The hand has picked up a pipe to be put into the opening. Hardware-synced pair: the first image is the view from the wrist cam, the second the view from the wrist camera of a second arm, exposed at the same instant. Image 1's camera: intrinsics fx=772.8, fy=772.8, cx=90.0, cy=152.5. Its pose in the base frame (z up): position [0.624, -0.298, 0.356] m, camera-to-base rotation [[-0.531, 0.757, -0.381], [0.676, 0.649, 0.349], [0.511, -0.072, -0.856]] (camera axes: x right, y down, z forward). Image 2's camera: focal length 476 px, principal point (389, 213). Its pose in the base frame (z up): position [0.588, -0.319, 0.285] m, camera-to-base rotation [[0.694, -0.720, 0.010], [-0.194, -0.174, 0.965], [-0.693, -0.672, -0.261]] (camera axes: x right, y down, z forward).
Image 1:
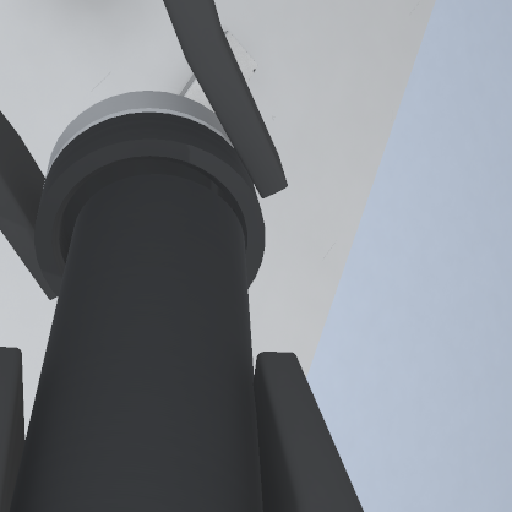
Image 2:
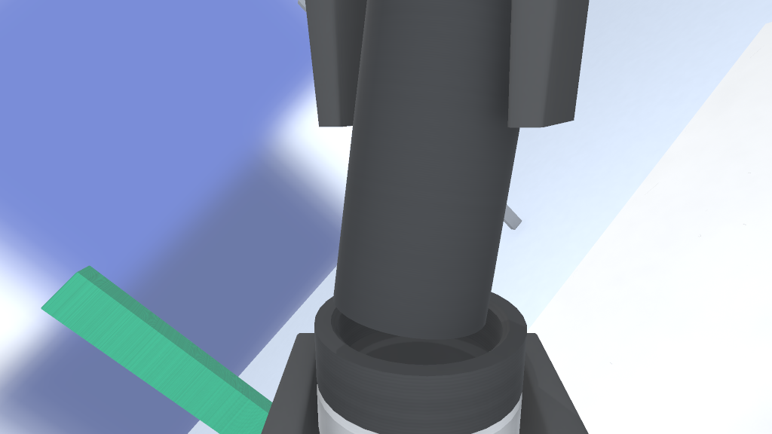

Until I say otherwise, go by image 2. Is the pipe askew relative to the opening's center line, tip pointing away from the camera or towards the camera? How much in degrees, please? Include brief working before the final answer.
If it were straight, the pipe would be seen about 65° from end-on
It's seen about 69° from end-on
Its tail end leans 69 - 65 = 4° away from the camera, so its tip points towards the camera
Answer: 4° towards
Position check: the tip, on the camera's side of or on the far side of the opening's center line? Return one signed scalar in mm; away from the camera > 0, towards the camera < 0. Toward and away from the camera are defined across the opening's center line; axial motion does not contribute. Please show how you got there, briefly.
Image 2: tip at (409, 304), opening at (419, 316)
Image 1: tip at (157, 244), opening at (148, 243)
Let g be the gap along the axis, d the offset away from image 2's camera, and s the offset to the right in image 2
s ≈ -2.0 mm
In image 2 it looks 2.1 mm out along the axis: 0.9 g + 0.44 d + 0.01 s = 2.1
In image 1 it looks 0.2 mm out along the axis: 0.53 g + 0.77 d + 0.35 s = 0.2
Solving: g = 2.7 mm, d = -0.7 mm
Answer: -0.7
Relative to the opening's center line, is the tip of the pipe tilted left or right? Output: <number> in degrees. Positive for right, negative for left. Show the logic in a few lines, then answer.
Tip at (409, 304)
50 mm back along its center line: (448, 34)
If it were straight, that would be at (412, 28)
The difference has a component of 36.7 px right
At about 5.89 px/mm, that's 36.7 / 5.89 = 6.2 mm
Its tail end leans asin(6.2 / 50) = 7° that way, so its tip points left
Answer: -7
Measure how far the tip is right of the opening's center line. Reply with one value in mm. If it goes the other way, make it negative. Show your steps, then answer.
Tip at (409, 304), opening at (419, 316)
Gap along the axis ≈ 2.7 mm
Pushed straight in, it lands at (409, 317)
Its miss has a component of 10.1 px left
Scale that way ≈ 5.15 px/mm
Offset = 10.1 / 5.15 = 2.0 mm
Answer: -2.0
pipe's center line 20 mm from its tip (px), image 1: (150, 329)
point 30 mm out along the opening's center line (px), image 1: (152, 358)
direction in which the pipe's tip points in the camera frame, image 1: [0.12, -0.54, 0.83]
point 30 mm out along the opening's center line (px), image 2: (421, 163)
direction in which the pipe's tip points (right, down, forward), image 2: [-0.13, 0.98, 0.18]
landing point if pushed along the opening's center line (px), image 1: (157, 236)
